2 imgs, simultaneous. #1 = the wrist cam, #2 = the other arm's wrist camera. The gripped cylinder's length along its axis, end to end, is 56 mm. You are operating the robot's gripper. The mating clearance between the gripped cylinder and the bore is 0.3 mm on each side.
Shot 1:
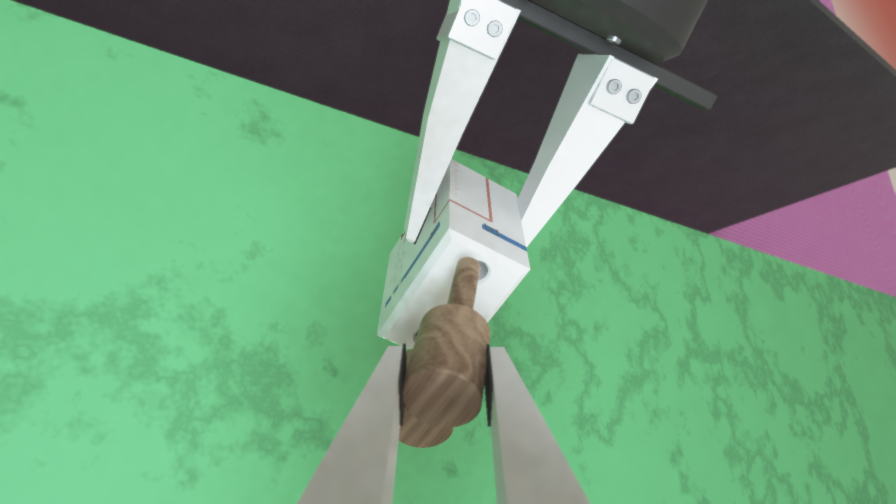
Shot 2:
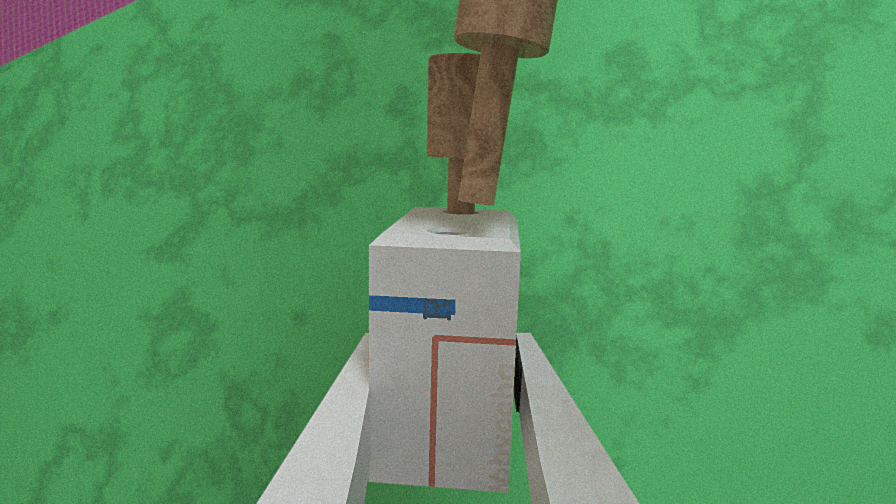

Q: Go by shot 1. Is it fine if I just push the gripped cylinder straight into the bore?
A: Not yet. Tilt the gripped cylinder's back end 7.6° right, pivoting on its tip. Move the gripped cylinder 2.3 mm right and 6.8 mm farther from the camera. Then guide it straight in.
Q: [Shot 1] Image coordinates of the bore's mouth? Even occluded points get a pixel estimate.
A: (475, 272)
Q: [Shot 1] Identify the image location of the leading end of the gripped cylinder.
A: (468, 267)
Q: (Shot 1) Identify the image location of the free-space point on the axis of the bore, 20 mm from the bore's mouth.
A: (477, 310)
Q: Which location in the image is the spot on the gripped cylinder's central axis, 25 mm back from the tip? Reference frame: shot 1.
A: (457, 317)
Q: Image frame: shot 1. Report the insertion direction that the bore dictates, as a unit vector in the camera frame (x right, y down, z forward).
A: [0.01, -0.54, 0.84]
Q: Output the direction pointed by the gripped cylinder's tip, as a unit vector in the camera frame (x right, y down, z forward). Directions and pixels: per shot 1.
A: [0.14, -0.53, 0.84]
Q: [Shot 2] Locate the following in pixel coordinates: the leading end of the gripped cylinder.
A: (476, 202)
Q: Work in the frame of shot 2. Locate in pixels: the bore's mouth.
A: (449, 231)
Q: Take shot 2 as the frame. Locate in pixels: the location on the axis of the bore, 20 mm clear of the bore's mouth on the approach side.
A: (452, 136)
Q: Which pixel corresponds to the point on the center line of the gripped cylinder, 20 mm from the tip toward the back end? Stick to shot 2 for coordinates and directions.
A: (491, 103)
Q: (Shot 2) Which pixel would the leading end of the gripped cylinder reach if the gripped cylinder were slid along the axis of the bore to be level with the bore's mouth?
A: (474, 235)
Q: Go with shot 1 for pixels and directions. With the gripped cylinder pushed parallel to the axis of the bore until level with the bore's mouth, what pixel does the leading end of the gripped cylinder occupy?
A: (467, 254)
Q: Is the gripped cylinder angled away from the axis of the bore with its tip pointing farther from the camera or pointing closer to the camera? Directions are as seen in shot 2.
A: closer
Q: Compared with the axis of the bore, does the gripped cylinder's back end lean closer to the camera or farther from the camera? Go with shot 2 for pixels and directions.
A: farther
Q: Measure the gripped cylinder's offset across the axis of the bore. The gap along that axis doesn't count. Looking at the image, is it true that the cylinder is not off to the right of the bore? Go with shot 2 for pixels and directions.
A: No
